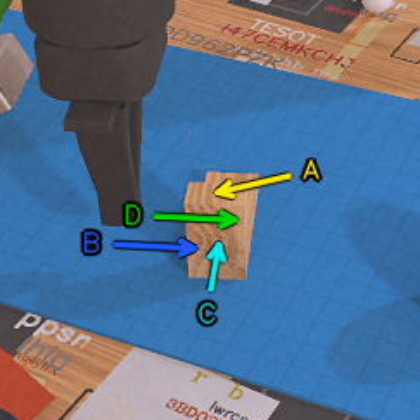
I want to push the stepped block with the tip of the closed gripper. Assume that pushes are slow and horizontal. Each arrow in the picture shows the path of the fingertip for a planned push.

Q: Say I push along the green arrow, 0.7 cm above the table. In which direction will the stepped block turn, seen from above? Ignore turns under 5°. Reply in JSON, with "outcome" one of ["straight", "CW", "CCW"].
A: {"outcome": "CW"}

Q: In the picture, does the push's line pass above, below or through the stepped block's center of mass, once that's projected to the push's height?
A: Above it

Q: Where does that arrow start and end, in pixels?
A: From [155, 216] to [234, 220]
